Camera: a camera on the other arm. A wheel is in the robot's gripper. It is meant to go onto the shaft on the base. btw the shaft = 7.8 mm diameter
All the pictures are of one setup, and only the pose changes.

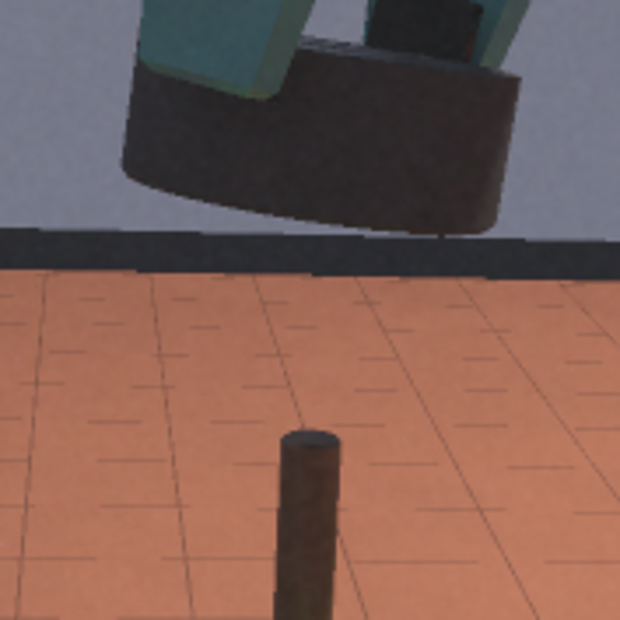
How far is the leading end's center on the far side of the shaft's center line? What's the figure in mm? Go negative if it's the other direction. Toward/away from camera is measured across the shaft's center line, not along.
5.3
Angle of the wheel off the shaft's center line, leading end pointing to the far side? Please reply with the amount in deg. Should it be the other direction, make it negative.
-4.2

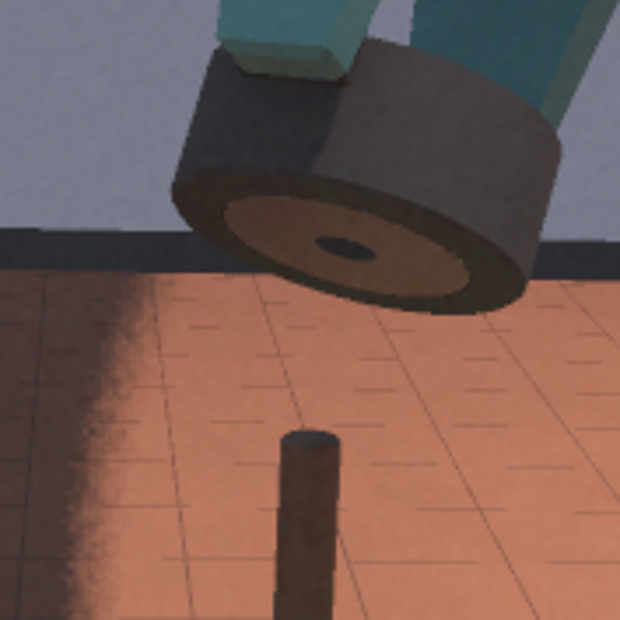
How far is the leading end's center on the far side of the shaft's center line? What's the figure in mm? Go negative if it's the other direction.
10.7
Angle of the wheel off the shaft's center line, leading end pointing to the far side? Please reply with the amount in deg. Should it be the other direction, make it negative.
-29.0

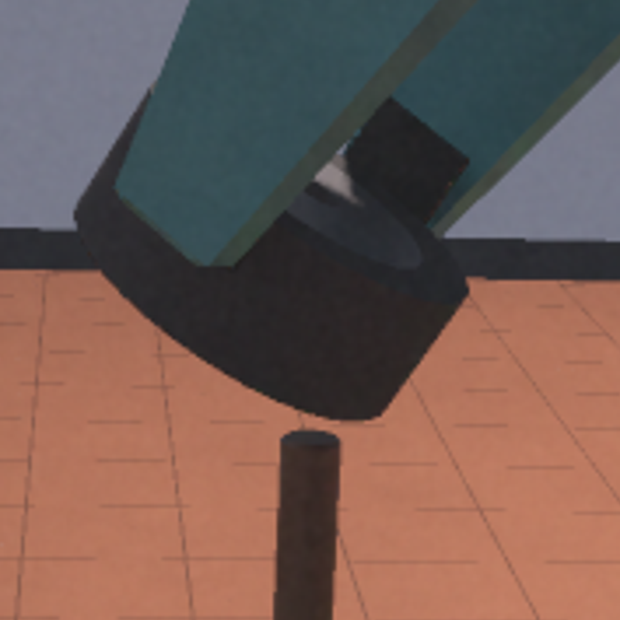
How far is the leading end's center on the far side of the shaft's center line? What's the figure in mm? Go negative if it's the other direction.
6.7
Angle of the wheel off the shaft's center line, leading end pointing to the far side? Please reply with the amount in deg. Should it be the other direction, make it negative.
6.6

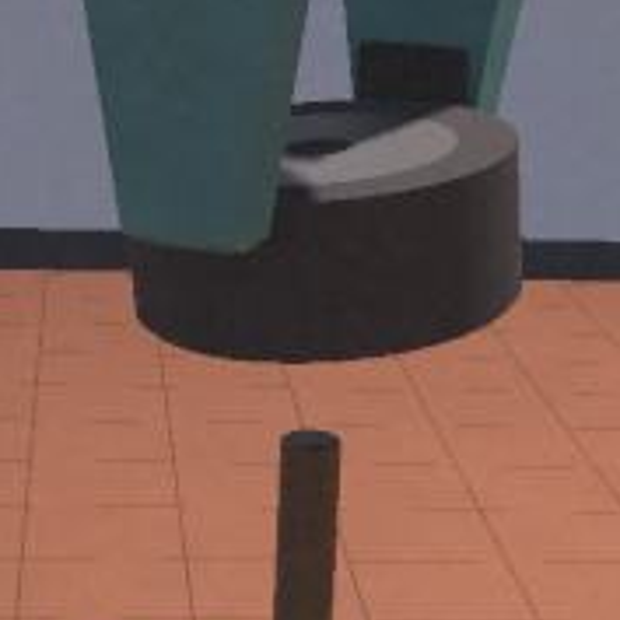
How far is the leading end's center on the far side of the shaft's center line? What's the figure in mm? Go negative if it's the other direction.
-4.1
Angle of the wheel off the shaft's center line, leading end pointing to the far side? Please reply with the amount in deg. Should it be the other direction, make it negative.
5.5

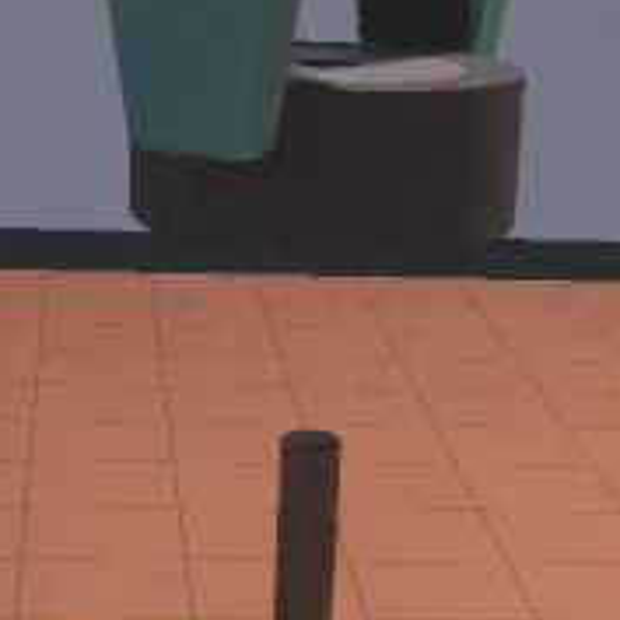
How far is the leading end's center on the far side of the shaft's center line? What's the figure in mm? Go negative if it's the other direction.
0.0
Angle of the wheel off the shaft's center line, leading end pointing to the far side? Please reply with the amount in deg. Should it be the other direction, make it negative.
0.0

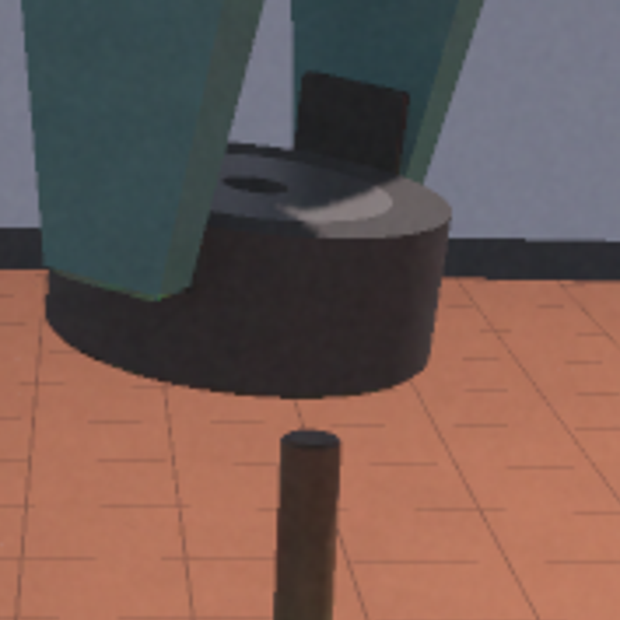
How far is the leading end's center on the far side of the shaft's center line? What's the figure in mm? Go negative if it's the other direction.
-5.3
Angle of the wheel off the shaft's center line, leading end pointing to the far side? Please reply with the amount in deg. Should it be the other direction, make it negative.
2.7
